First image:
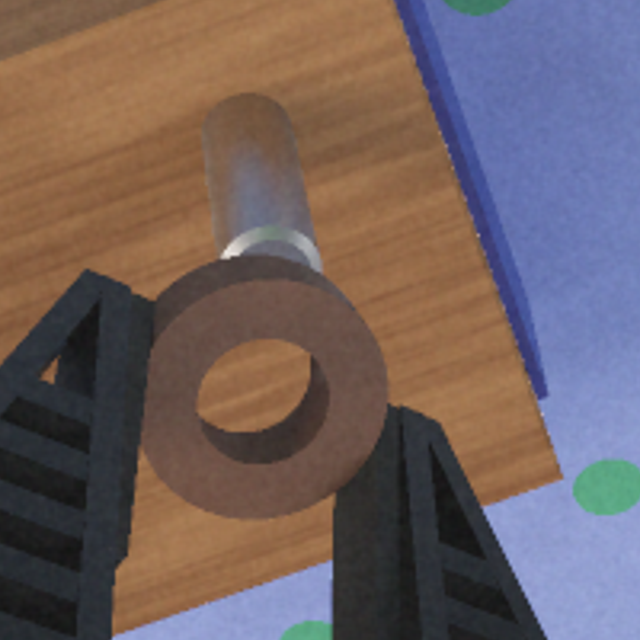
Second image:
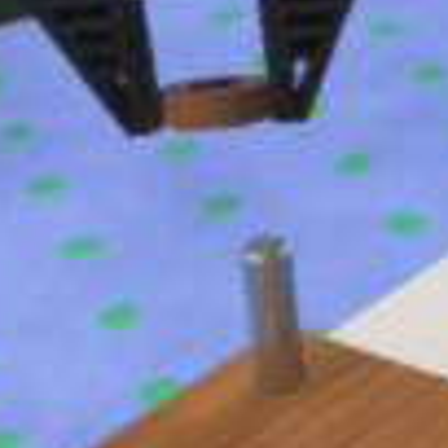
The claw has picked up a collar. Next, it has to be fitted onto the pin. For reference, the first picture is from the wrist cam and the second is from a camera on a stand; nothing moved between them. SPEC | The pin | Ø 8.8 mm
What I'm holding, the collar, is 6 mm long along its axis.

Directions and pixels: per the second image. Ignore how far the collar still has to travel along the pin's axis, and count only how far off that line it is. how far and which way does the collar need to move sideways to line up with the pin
6 mm right
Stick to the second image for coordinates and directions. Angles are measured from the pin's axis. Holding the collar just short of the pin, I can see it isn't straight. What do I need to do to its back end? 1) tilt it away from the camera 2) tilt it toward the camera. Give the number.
2
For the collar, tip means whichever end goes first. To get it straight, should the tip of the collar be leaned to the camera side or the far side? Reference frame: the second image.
Lean it 14° to the far side.
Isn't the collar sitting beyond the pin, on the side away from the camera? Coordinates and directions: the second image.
Yes
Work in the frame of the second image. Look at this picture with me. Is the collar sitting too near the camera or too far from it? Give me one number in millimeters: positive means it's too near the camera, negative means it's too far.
-3 mm
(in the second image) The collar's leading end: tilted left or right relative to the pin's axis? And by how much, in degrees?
Left, 1°
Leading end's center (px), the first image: (247, 372)
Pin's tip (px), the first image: (271, 276)
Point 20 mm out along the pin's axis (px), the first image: (294, 408)
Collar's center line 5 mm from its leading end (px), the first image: (260, 396)
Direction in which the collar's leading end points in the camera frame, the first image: [-0.25, -0.38, 0.89]
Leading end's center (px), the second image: (218, 120)
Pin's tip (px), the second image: (265, 245)
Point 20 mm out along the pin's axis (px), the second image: (253, 137)
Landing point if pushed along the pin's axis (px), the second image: (232, 241)
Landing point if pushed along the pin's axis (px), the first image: (226, 224)
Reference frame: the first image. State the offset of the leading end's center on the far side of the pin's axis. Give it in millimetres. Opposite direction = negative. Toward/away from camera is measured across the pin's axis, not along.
-6
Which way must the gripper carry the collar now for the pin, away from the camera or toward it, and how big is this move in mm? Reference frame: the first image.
Away from the camera, 6 mm.
